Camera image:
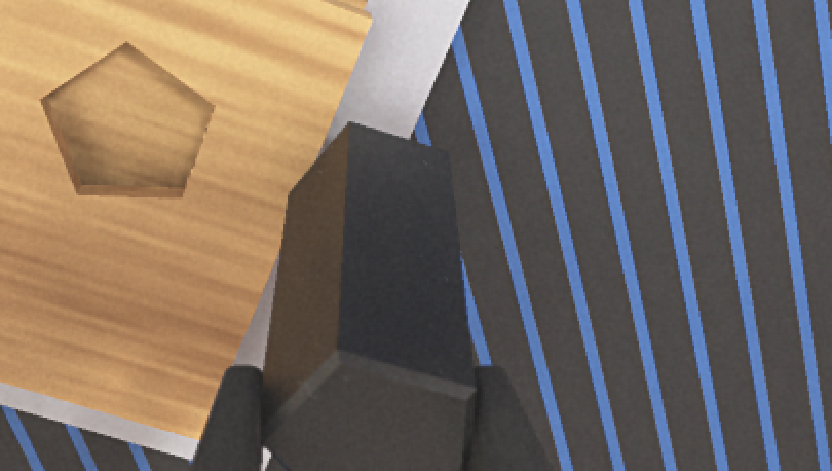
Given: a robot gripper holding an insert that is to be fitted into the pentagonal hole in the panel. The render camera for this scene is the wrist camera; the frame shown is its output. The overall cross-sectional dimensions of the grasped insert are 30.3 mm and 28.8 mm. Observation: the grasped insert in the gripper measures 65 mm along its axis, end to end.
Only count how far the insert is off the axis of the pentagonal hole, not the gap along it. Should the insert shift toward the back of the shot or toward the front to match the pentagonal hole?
Toward the front

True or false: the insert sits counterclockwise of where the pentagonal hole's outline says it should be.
True.

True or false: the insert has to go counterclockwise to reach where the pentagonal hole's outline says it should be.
False.

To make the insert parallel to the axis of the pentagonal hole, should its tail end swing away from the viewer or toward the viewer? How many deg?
8° toward

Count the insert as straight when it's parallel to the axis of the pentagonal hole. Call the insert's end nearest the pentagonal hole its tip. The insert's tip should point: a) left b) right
a

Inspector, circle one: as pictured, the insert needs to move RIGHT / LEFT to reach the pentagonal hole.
Left

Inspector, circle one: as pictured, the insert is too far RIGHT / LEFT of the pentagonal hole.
Right

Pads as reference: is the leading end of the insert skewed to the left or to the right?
Right

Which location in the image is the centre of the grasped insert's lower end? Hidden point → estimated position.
[375, 191]

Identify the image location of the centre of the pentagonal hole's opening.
[128, 129]

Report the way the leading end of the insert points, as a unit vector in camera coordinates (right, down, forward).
[0.05, -0.49, 0.87]

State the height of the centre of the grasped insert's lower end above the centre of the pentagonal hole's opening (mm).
2.3

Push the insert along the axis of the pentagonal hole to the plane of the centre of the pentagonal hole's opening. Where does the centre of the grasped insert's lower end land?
[374, 186]
